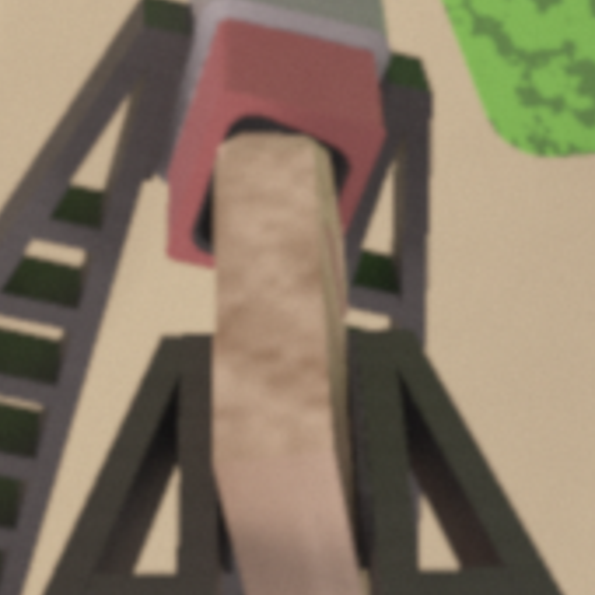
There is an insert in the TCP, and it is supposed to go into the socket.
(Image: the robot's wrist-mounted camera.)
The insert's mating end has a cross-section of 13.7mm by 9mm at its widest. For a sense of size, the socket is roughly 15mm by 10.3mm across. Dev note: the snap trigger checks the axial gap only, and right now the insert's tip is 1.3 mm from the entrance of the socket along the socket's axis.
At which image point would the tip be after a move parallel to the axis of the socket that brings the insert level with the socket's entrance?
(280, 167)
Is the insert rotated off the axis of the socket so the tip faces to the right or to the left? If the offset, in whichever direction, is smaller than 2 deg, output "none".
none
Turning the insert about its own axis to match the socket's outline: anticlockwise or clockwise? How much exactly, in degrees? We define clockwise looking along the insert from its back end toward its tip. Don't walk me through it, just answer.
25 deg clockwise
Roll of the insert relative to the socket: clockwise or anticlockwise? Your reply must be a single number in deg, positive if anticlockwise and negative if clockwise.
+25
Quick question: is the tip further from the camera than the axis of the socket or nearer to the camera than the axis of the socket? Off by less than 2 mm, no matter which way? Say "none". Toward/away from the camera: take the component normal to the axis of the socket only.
Nearer
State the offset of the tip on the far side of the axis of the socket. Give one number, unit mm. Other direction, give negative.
-3.1
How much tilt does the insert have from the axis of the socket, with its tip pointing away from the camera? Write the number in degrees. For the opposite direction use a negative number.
0
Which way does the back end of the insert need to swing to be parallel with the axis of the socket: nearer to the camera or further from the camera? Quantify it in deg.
0 deg
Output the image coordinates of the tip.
(280, 176)
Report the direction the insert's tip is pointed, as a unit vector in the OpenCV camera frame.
[0.04, -0.53, 0.85]
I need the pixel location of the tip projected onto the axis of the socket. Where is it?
(272, 204)
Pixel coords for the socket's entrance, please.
(272, 195)
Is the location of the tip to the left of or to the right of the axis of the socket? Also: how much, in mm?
0.8 mm right
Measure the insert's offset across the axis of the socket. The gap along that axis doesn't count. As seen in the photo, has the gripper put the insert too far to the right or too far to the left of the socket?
It has put it too far to the right.
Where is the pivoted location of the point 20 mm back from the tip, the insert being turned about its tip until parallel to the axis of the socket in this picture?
(288, 339)
